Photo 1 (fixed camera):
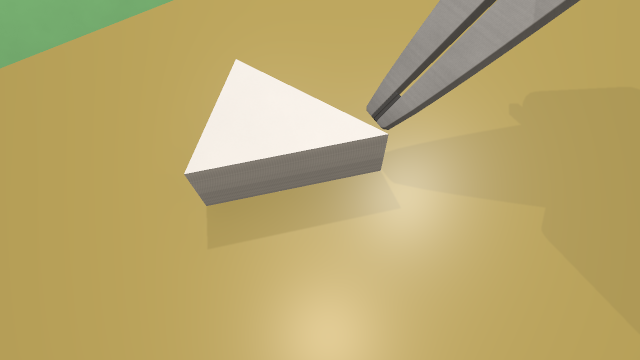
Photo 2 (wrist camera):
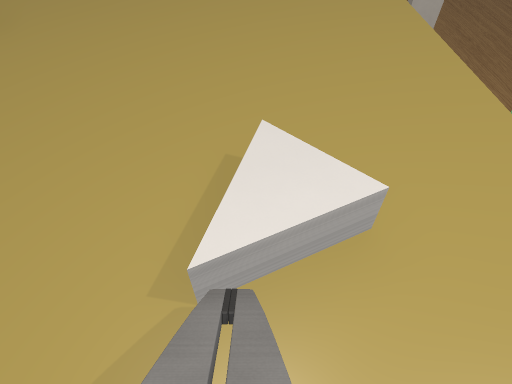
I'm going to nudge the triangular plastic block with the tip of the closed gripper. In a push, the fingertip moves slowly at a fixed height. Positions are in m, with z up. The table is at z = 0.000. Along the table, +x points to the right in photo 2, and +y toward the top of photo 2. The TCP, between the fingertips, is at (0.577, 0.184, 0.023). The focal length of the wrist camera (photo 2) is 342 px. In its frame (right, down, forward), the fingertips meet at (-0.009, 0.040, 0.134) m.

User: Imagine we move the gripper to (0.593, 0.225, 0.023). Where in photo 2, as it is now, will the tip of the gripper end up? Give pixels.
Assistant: (268, 210)

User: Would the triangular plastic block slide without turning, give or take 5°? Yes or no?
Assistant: No

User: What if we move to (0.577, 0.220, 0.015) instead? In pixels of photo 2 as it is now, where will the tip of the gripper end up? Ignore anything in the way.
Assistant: (236, 229)

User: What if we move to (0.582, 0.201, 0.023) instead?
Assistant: (244, 255)
